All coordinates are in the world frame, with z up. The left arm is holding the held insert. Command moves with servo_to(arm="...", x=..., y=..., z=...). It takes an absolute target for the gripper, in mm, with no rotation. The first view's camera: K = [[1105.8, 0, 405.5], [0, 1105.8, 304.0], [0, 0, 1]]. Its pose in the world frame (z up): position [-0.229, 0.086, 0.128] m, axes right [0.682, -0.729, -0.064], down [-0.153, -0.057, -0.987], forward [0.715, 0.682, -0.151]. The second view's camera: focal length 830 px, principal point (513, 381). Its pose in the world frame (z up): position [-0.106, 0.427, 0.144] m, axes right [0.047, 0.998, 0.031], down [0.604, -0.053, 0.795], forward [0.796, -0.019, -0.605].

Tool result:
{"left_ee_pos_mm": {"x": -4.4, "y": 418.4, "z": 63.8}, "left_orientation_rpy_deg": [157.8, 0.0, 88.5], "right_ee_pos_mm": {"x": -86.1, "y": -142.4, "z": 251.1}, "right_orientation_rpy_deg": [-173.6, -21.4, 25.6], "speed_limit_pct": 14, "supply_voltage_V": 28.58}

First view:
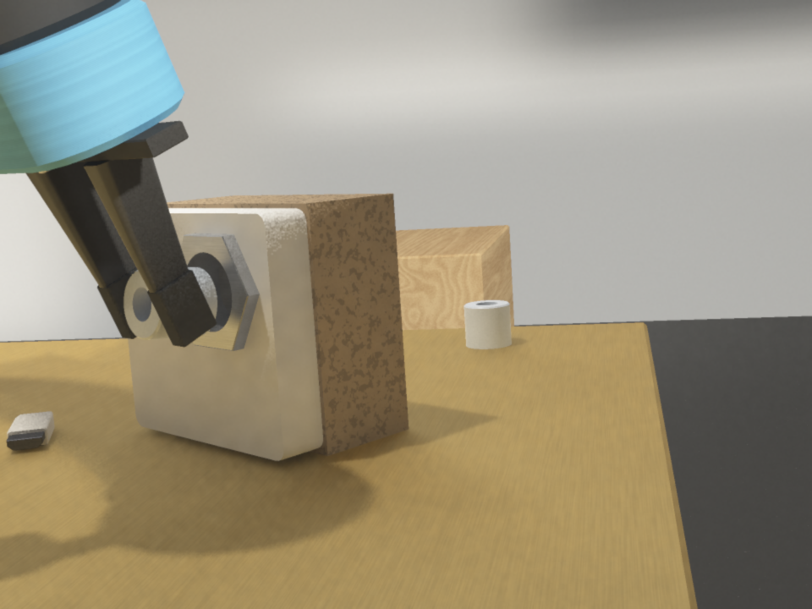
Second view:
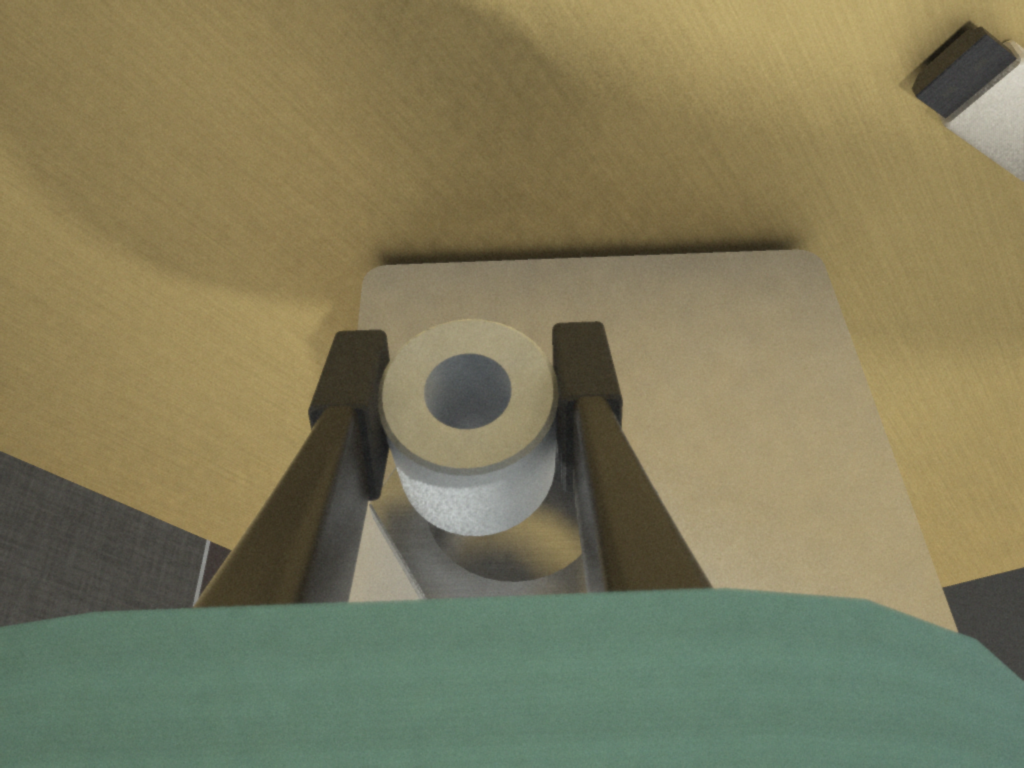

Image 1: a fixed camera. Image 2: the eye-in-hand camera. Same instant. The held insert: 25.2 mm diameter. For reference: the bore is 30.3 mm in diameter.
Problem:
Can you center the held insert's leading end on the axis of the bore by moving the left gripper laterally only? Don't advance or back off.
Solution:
servo_to(arm="left", x=-4.3, y=424.1, z=65.7)
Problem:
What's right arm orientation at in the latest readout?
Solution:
[-173.6, -21.4, 25.6]
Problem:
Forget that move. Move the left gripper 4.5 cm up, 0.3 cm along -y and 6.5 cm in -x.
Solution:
servo_to(arm="left", x=-69.4, y=415.4, z=108.8)
